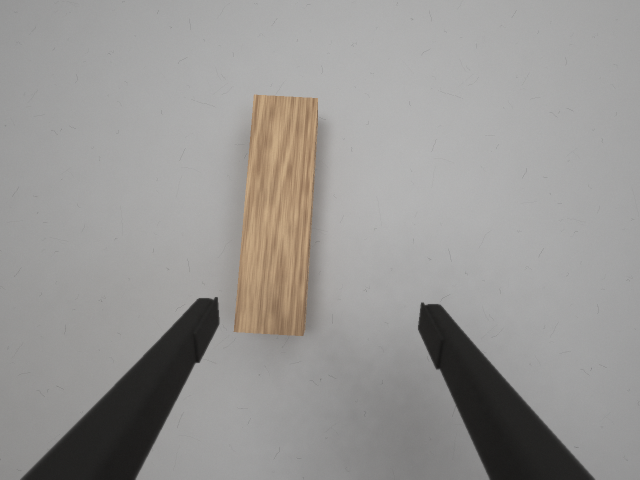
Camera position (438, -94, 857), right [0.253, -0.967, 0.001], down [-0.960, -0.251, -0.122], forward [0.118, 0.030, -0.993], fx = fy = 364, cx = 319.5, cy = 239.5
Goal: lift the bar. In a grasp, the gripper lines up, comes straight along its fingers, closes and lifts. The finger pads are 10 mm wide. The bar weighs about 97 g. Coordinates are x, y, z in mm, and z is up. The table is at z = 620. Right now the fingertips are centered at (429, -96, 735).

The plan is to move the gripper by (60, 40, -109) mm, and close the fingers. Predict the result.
It's held firmly, and lifts cleanly.

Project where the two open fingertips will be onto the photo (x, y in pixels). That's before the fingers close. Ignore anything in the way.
(233, 191) and (334, 194)
